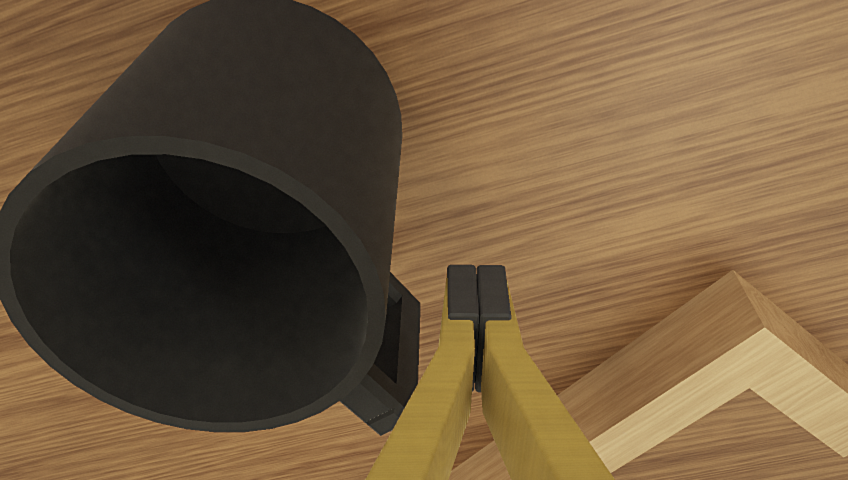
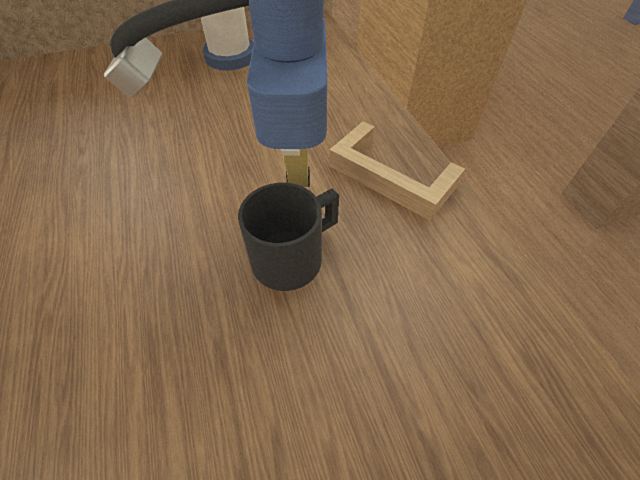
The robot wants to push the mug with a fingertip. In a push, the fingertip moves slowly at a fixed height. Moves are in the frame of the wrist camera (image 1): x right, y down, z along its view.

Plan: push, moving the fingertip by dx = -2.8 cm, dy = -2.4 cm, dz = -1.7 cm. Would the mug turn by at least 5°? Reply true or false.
true

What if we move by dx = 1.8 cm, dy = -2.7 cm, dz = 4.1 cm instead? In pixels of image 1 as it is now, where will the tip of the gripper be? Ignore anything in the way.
(526, 200)

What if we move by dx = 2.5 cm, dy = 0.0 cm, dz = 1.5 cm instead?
(566, 298)

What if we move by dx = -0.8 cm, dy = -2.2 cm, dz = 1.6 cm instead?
(436, 213)

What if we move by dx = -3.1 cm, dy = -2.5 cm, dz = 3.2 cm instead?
(354, 205)

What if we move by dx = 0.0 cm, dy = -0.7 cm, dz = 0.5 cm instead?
(472, 274)

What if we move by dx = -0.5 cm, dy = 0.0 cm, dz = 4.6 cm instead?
(444, 289)

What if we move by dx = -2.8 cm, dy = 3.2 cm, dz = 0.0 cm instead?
(355, 441)
